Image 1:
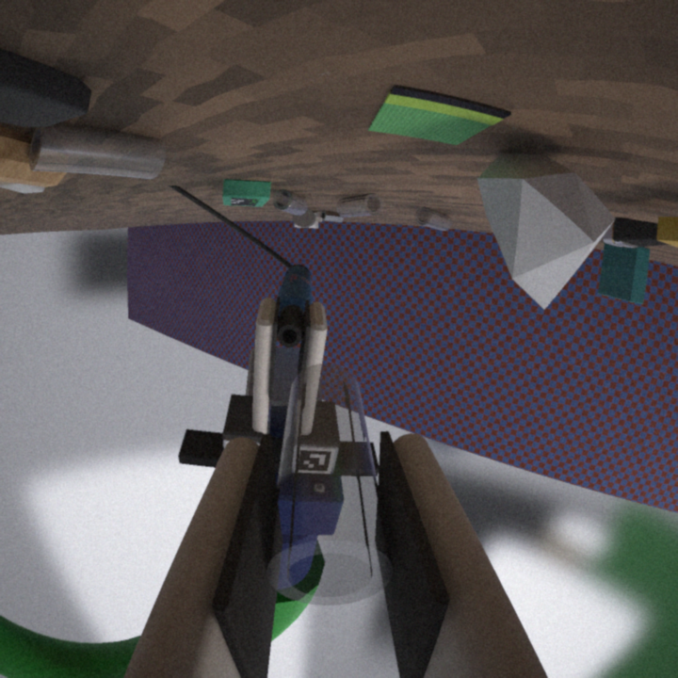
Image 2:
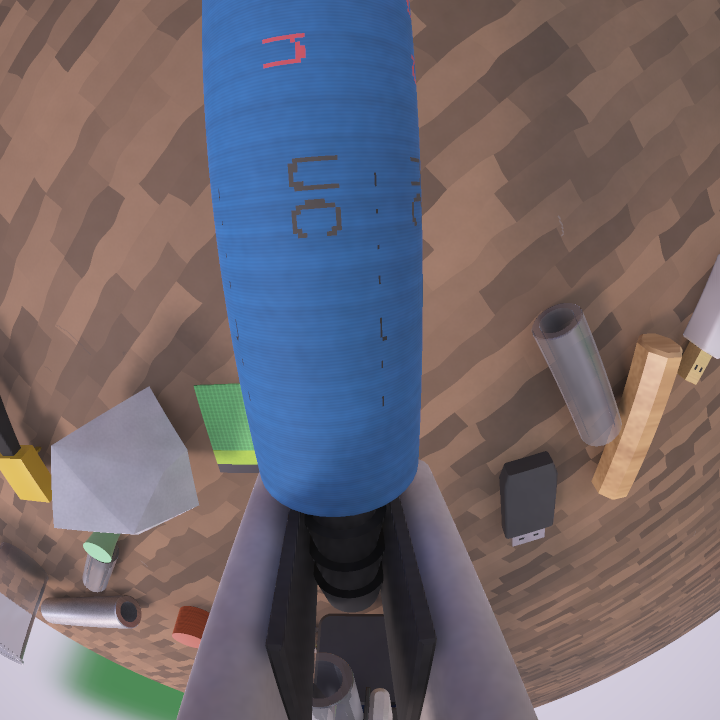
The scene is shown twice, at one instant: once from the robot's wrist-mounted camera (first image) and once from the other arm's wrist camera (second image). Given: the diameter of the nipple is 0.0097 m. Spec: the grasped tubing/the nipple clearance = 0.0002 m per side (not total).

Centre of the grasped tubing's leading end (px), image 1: (325, 394)
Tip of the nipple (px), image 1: (289, 336)
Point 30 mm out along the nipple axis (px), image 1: (284, 373)
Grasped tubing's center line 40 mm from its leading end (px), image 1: (328, 542)
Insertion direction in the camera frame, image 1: [-0.07, -0.31, 0.95]
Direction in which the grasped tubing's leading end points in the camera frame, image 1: [-0.03, -0.36, 0.93]
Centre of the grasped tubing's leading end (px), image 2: (319, 679)
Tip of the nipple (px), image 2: (352, 590)
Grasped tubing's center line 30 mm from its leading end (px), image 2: (336, 716)
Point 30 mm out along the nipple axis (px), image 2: (360, 664)
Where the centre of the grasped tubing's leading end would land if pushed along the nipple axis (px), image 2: (287, 590)
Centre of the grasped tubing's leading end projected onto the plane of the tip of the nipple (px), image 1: (318, 337)
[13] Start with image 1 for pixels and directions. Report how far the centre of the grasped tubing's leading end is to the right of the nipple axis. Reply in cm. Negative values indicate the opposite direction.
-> 0.9
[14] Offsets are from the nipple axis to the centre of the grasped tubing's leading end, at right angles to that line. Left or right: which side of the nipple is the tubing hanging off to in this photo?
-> right
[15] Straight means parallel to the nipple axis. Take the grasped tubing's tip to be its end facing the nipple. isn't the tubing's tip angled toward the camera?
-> yes
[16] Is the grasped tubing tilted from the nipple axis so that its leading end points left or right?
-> Right
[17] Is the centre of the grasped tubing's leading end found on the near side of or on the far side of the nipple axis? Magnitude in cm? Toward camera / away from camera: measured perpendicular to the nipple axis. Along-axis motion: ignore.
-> 0.0 cm
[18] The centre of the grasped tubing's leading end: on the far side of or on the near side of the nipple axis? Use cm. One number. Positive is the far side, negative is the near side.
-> 0.0
